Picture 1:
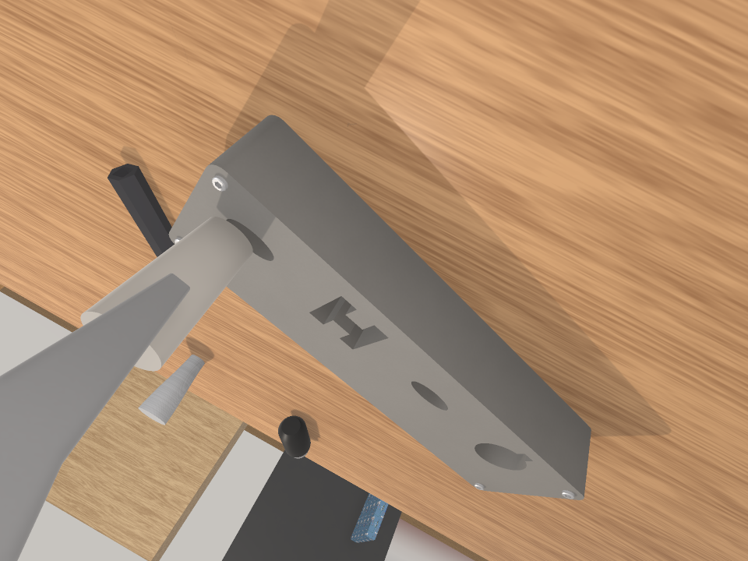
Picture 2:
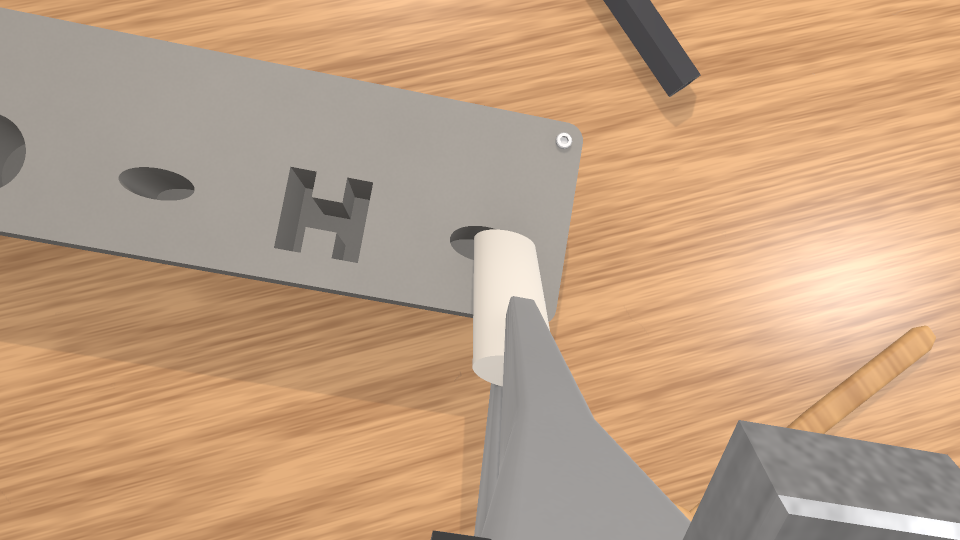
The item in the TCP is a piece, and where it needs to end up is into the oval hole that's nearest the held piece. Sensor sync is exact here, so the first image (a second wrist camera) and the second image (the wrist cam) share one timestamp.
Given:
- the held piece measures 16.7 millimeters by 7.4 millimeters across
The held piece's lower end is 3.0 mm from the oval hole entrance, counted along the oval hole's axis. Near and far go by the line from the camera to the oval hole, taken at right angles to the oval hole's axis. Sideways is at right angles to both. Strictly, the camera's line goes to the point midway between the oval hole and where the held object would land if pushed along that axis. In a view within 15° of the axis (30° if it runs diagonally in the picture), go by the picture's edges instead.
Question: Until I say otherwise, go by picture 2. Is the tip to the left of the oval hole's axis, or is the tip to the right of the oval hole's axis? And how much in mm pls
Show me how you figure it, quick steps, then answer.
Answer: Tip at (504, 243), oval hole at (484, 244)
Gap along the axis ≈ 3.0 mm
Pushed straight in, it lands at (503, 244)
Its miss has a component of 18.7 px to the right
Scale that way ≈ 3.67 px/mm
Offset = 18.7 / 3.67 = 5.1 mm
=> 5.1 mm right
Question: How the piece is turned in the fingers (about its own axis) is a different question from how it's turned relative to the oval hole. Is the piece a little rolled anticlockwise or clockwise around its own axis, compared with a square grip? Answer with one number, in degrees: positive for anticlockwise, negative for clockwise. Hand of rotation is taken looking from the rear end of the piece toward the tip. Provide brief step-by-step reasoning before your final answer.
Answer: Across its tip, its midline runs from (474, 237) to (534, 248)
Square in the fingers, that would run from (474, 237) to (534, 248)
So it's rolled about 0°
=> 0
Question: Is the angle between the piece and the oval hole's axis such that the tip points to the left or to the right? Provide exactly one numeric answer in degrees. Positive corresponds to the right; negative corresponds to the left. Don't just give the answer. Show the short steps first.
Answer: Tip at (504, 243)
20 mm back along its center line: (507, 277)
If it were straight, that would be at (516, 232)
The difference has a component of 7.2 px to the left
At about 4.13 px/mm, that's 7.2 / 4.13 = 1.7 mm
Its rear end leans asin(1.7 / 20) = 5° that way, so its tip points to the right
=> 5
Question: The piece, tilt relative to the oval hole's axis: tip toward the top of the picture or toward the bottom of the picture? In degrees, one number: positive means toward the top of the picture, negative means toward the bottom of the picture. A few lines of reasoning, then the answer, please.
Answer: Tip at (504, 243)
20 mm back along its center line: (507, 277)
If it were straight, that would be at (516, 232)
The difference has a component of 43.7 px toward the bottom of the picture
At about 4.15 px/mm, that's 43.7 / 4.15 = 10.5 mm
Its rear end leans asin(10.5 / 20) = 32° that way, so its tip points toward the top of the picture
=> 32
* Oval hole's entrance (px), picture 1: (250, 240)
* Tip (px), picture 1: (231, 236)
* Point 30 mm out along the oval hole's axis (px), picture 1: (187, 309)
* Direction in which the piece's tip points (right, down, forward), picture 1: [0.03, -0.42, 0.90]
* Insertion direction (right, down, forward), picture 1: [0.41, -0.69, 0.59]
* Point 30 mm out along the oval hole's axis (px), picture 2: (499, 228)
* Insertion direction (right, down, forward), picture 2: [-0.11, 0.09, 0.99]
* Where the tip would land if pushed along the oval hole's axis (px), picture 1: (236, 230)
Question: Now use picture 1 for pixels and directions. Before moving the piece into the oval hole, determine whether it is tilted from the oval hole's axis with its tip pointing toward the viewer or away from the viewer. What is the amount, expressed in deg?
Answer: 32° away
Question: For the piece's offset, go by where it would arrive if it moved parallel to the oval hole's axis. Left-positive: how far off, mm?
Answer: 5.0 mm
